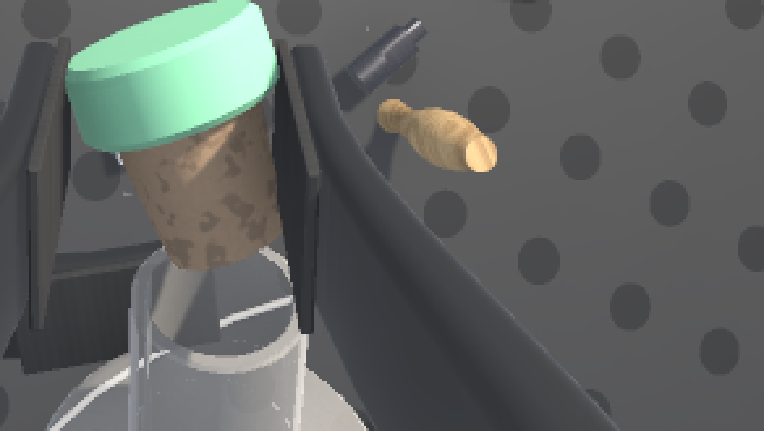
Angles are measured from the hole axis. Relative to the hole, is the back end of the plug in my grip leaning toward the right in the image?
No

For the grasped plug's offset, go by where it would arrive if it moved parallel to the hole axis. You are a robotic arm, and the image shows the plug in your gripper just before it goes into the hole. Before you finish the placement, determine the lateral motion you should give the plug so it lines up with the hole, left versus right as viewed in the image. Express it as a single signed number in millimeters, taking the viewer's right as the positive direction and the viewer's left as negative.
-0.6 mm

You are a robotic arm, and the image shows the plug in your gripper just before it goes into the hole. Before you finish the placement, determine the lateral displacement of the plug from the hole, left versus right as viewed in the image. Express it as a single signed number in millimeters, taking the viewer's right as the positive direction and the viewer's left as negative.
+0.6 mm

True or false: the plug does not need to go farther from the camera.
False

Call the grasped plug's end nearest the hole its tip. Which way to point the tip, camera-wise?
Away from the camera.

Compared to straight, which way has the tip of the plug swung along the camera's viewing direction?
Toward the camera
